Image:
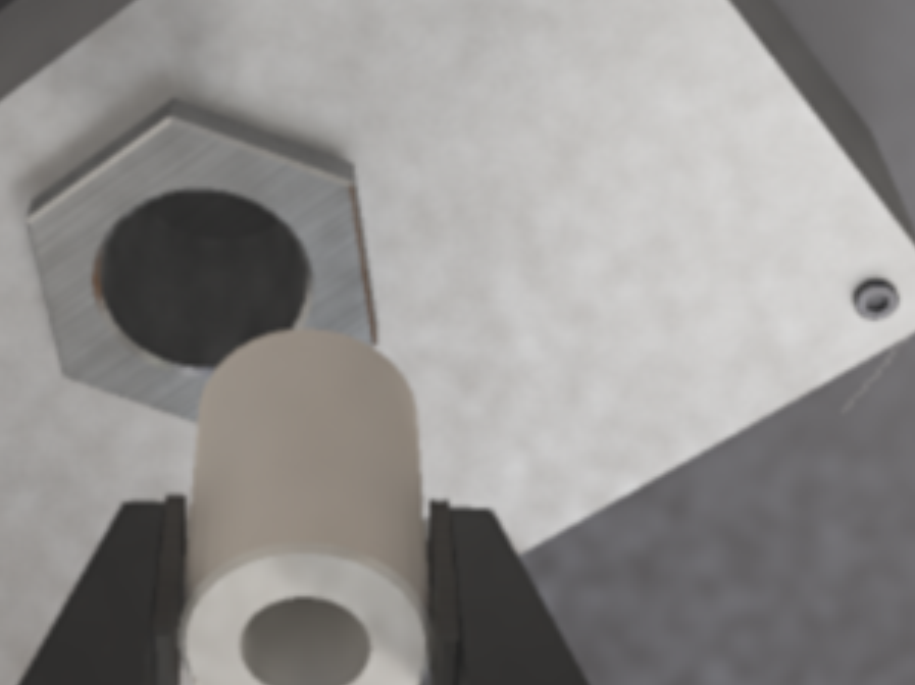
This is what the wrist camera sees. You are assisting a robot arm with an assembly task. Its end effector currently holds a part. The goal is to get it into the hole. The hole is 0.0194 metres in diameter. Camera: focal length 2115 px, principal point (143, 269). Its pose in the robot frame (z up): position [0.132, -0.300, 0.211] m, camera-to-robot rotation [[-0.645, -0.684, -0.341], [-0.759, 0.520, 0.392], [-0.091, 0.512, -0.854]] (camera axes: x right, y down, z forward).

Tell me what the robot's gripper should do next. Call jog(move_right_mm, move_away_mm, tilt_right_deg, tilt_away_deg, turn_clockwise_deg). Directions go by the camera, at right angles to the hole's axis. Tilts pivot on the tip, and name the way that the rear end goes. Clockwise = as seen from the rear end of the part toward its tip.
jog(-9.8, 7.6, -1, 0, 0)

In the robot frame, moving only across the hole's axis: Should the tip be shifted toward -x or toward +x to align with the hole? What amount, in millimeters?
1 mm +x

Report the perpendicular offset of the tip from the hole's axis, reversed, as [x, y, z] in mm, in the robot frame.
[1.2, 12.4, 0.0]

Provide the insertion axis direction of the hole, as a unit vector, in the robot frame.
[0.00, 0.00, -1.00]

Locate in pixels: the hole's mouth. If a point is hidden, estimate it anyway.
(202, 285)

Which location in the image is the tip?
(307, 421)

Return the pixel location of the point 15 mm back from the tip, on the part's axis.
(306, 541)

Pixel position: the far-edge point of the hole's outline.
(196, 371)

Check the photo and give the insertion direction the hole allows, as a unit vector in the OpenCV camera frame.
[0.09, -0.51, 0.85]

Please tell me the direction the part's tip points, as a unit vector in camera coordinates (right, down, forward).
[0.07, -0.51, 0.86]

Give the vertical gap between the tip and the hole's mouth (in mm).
31

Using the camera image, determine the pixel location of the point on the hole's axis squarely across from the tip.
(176, 487)

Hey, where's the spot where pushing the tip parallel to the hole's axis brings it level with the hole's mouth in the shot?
(316, 223)

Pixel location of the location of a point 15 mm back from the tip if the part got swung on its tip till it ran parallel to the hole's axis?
(302, 541)
